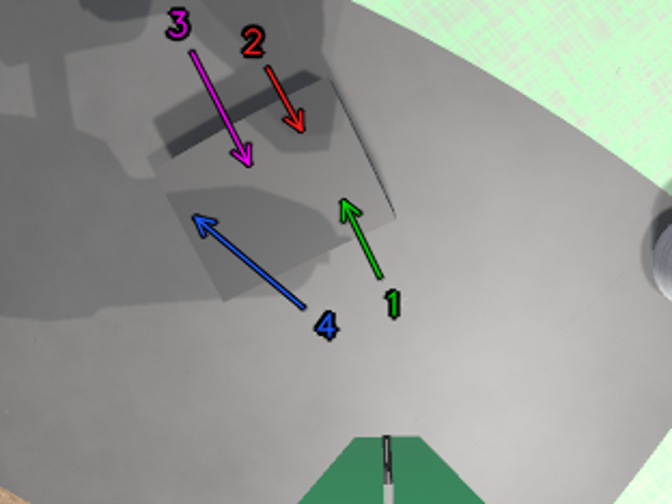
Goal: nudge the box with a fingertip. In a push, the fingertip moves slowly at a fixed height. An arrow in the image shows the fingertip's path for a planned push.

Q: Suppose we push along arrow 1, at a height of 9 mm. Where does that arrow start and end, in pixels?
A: From [380, 277] to [343, 201]

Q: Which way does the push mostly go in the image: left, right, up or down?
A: up

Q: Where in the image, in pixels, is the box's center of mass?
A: [278, 188]

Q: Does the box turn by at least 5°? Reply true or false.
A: true
